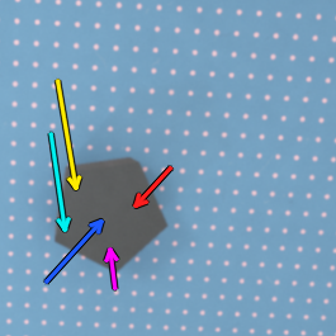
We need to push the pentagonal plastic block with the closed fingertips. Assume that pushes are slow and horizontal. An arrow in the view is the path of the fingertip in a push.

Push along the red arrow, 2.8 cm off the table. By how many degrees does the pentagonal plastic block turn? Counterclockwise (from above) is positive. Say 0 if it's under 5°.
-15
